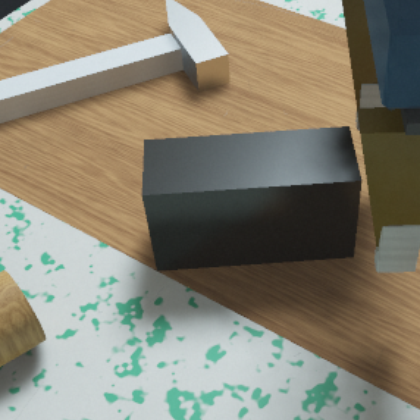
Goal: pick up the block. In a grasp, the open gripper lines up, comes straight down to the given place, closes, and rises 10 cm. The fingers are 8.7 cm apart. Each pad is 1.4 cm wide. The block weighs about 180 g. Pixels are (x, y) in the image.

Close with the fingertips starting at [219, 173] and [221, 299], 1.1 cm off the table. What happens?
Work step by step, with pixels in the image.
Way in: clear.
The fingers overlap it by 4.3 cm from their tips.
Width at the pads: 3.9 cm
Once gripped, the pads press on it head-on.
Weight: about 180 g
Center of mass: [251, 200], 1.7 cm horizontally from the middle of where it's gripped
The pads can hold that.
Answer: It's held firmly, and lifts cleanly.
